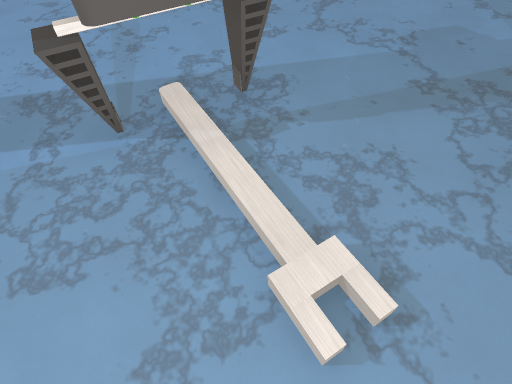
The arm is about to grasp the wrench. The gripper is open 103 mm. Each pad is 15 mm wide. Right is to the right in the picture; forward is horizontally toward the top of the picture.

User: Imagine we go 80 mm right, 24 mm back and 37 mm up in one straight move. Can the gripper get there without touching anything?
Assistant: Yes.
